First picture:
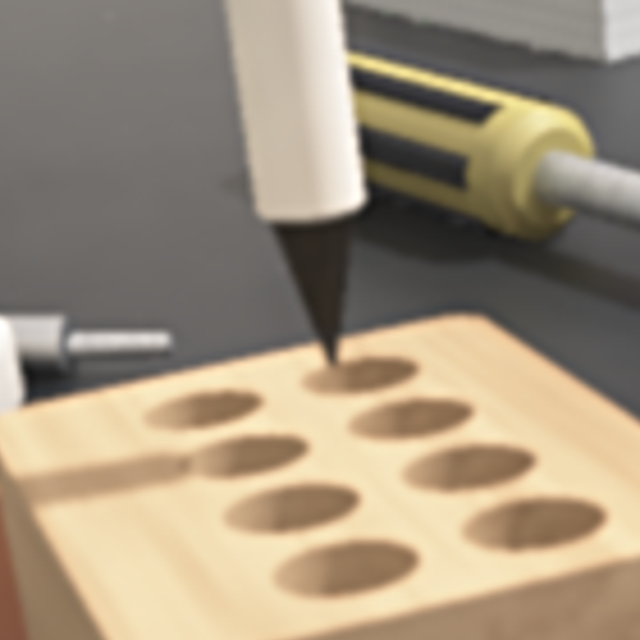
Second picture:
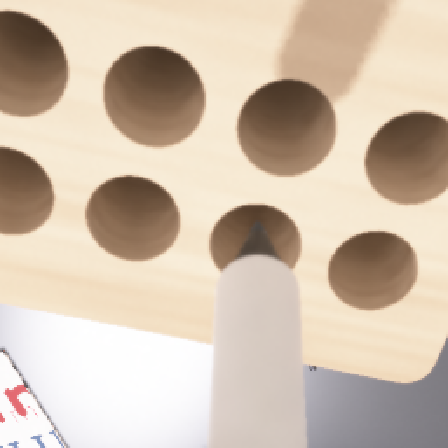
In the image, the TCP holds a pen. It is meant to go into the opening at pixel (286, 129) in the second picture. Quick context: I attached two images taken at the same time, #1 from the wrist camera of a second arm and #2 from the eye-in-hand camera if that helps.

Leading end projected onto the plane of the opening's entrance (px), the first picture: (343, 438)
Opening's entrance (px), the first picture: (244, 455)
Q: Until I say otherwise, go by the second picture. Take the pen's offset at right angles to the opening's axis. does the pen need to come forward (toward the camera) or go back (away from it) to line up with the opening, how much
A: forward, 9.4 mm
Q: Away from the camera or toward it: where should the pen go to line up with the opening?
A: Toward it
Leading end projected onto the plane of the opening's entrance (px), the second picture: (257, 195)
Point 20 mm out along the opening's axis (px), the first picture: (214, 265)
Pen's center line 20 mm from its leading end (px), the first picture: (305, 169)
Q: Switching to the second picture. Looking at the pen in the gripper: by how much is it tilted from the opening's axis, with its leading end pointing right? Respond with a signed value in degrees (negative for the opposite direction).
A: 0.2
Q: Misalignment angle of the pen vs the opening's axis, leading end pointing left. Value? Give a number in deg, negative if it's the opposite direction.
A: -0.2
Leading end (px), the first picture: (332, 364)
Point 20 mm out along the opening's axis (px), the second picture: (290, 204)
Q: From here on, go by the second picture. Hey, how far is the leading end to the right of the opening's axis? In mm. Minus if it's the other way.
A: -4.2
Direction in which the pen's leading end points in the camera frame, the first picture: [0.12, 0.90, 0.42]
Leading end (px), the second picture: (257, 225)
